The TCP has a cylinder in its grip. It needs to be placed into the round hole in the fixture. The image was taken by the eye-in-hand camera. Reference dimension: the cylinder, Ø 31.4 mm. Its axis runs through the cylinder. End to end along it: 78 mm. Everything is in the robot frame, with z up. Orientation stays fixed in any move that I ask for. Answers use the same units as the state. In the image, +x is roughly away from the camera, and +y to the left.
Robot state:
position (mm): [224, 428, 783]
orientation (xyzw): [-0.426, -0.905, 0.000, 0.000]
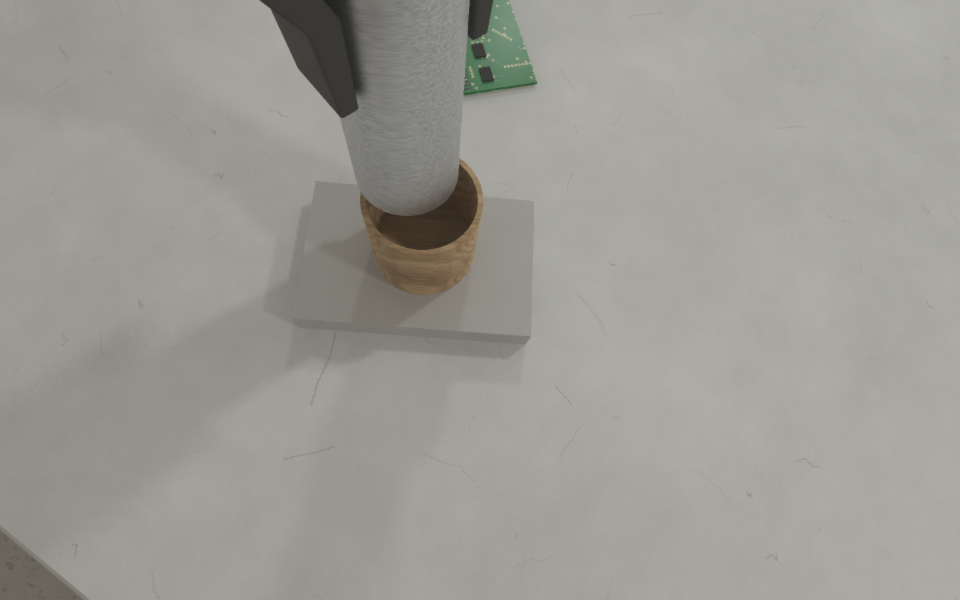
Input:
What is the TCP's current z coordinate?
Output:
783 mm
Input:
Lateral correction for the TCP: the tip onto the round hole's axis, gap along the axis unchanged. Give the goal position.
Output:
[218, 423, 783]
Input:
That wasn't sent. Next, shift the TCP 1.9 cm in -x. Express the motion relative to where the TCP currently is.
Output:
[-19, 0, 0]
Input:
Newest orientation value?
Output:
[-0.426, -0.905, 0.000, 0.000]
